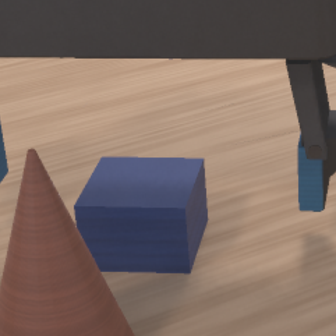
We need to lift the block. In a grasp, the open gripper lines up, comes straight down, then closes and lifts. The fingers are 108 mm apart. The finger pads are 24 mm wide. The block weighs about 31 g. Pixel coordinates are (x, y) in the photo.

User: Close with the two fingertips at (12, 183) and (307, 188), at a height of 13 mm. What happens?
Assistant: It's held firmly, and lifts cleanly.
